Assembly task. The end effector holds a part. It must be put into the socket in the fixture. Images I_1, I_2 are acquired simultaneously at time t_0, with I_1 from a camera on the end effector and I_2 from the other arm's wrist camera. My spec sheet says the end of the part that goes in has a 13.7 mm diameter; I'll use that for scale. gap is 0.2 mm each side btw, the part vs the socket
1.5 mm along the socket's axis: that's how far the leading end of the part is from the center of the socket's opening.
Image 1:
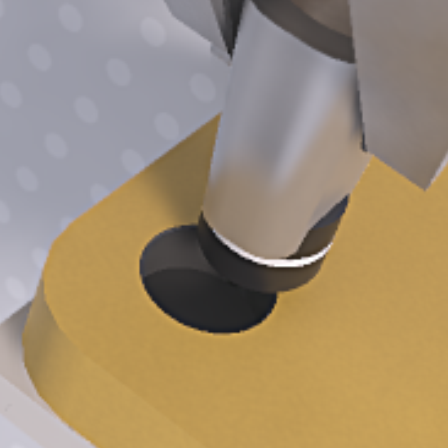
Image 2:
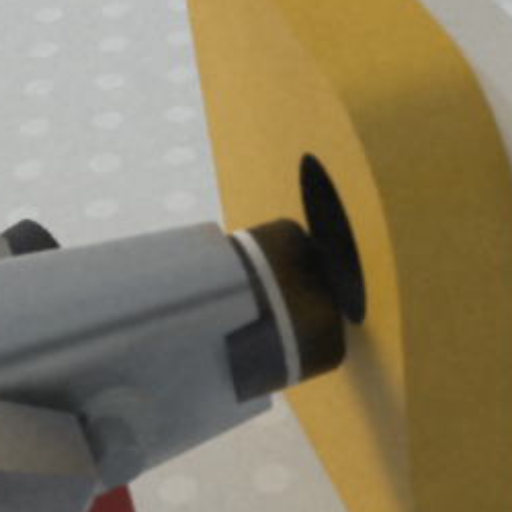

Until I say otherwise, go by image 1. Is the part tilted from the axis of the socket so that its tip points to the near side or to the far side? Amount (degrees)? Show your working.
Tip at (259, 245)
20 mm back along its center line: (314, 104)
If it were straight, that would be at (319, 107)
The difference has a component of 1.7 px to the far side
At about 6.39 px/mm, that's 1.7 / 6.39 = 0.3 mm
Its back end leans asin(0.3 / 20) = 1° that way, so its tip points to the near side
So: 1 degree to the near side
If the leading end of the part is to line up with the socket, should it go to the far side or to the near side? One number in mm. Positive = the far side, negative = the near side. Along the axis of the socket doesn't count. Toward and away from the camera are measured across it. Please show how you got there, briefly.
Image 1: tip at (259, 245), socket at (209, 277)
Image 2: tip at (314, 292), socket at (331, 239)
Let g be the gap along the axis, d the offset away from image 1's camera, and s the offset to the right in image 1
s ≈ 3.4 mm
In image 1 it looks 4.9 mm out along the axis: 0.7 g + 0.72 d - 0.01 s = 4.9
In image 2 it looks 3.8 mm across the axis (down is positive): 0.93 d - 0.37 s = 3.8
Solving: g = 1.5 mm, d = 5.4 mm
So: -5.4
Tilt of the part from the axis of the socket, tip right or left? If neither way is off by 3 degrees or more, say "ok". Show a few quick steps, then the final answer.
Tip at (259, 245)
20 mm back along its center line: (314, 104)
If it were straight, that would be at (319, 107)
The difference has a component of 5.5 px left
At about 10.36 px/mm, that's 5.5 / 10.36 = 0.5 mm
Its back end leans asin(0.5 / 20) = 1° that way, so its tip points right
So: ok
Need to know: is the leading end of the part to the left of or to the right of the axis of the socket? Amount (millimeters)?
3.4 mm right
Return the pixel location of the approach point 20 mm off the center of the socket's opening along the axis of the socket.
(267, 138)
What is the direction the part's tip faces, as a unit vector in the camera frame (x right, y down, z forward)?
[-0.33, 0.75, 0.58]
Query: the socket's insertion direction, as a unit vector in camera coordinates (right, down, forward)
[-0.35, 0.73, 0.59]
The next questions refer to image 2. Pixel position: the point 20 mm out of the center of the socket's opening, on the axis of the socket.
(90, 313)
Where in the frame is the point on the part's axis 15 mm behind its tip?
(144, 350)
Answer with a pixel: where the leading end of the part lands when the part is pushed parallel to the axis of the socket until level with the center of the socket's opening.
(331, 287)
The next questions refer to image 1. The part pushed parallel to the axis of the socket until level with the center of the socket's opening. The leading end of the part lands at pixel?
(254, 255)
